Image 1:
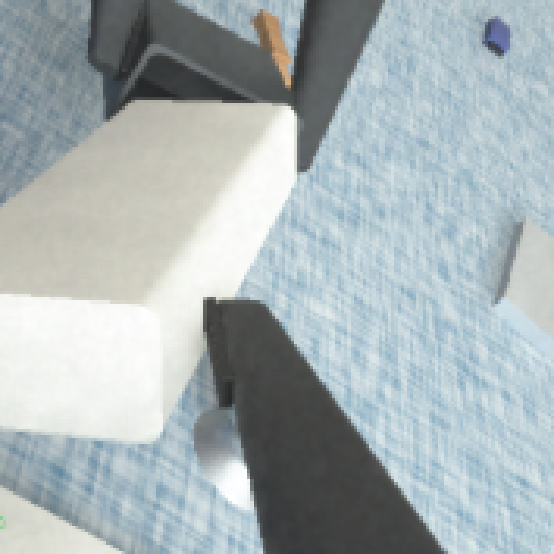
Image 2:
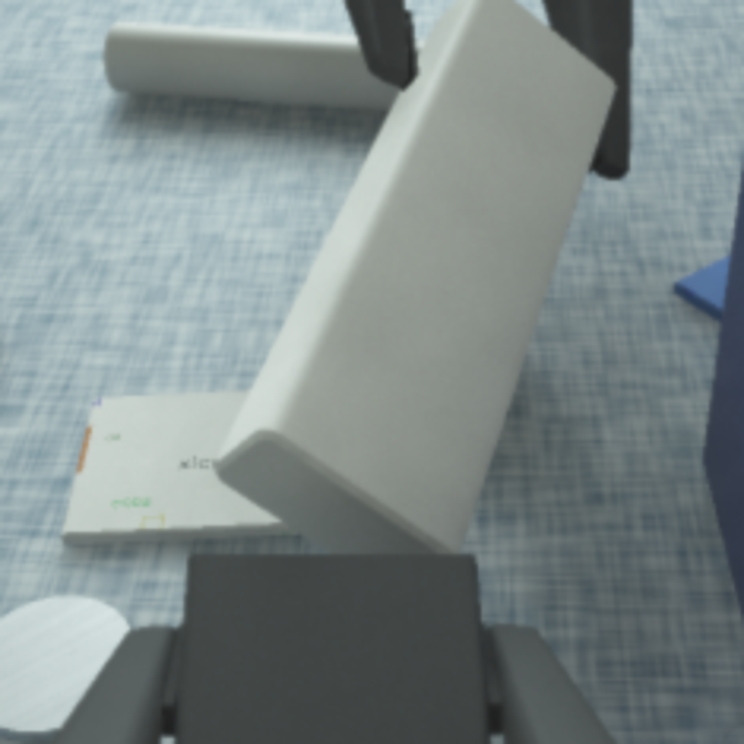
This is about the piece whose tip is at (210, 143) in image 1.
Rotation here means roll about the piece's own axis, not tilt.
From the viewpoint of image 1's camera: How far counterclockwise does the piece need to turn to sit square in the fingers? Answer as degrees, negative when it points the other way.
-2
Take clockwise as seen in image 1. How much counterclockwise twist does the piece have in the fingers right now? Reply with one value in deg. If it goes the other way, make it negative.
2
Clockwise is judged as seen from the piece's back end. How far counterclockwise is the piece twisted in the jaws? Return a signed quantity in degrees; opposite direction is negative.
2
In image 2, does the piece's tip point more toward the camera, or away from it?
Toward
